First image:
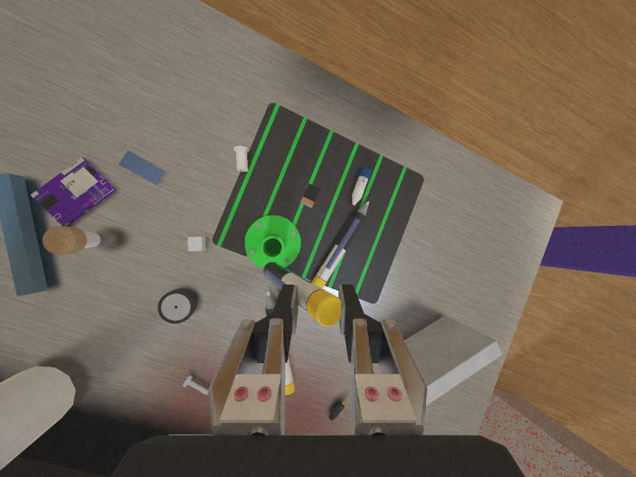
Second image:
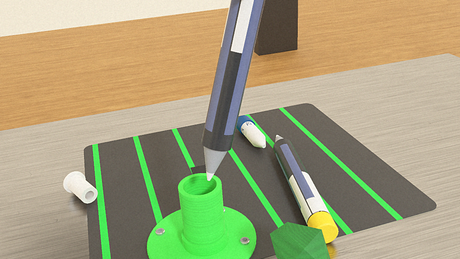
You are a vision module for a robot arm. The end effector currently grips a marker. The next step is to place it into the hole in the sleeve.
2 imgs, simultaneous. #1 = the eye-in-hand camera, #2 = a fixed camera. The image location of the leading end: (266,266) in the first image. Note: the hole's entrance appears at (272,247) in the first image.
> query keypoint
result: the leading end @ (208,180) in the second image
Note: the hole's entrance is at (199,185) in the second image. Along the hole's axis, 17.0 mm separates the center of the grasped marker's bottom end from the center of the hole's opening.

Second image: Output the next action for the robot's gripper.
Tilt the marker's rear end 16 deg left and 8 deg toward the camera, pivoting on its leading end. Move the marker 6.0 mm left and 20.6 mm away from the camera. Then push it straight in.
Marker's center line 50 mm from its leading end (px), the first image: (279,275)
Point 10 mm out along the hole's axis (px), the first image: (272,248)
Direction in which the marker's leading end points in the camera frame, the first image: [-0.45, -0.07, 0.89]
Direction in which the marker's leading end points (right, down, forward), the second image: [-0.21, 0.93, 0.30]
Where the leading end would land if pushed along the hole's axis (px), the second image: (210,202)
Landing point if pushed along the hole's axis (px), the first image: (267,264)
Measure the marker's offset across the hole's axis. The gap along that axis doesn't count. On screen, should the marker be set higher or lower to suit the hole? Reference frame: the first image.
higher
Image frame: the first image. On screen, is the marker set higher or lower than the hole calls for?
lower
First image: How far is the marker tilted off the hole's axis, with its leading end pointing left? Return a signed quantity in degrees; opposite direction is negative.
18
